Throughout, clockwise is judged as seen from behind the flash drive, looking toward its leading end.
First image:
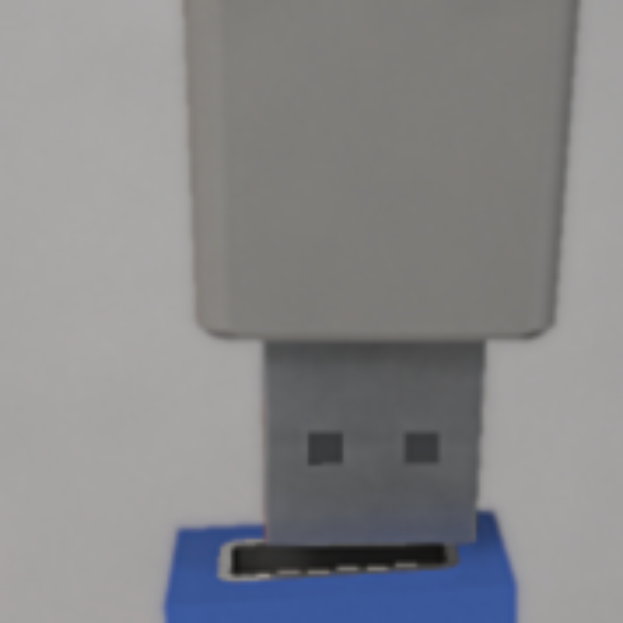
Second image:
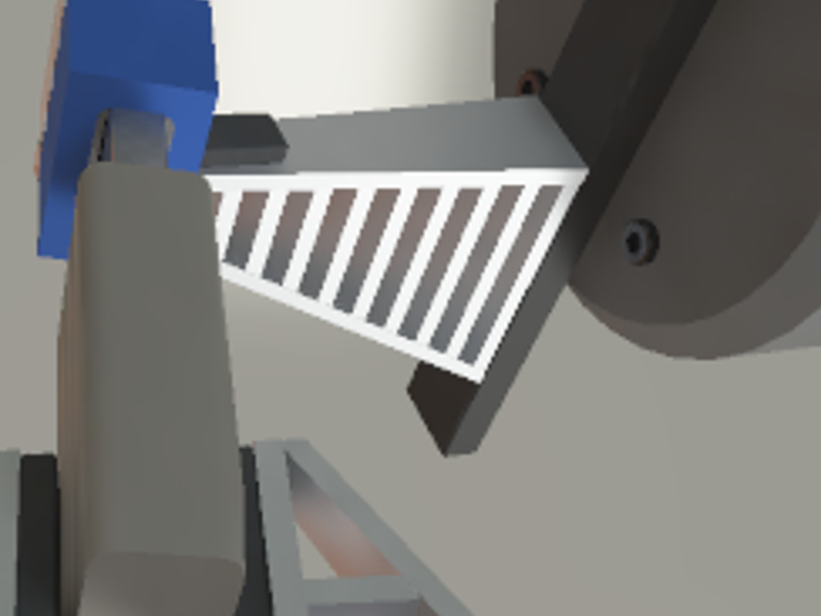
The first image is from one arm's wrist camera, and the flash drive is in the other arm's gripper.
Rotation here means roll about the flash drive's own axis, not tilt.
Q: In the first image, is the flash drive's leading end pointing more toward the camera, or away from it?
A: away

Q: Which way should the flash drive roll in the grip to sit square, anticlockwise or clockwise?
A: anticlockwise

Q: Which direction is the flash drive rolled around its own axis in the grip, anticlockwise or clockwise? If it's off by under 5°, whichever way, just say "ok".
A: clockwise
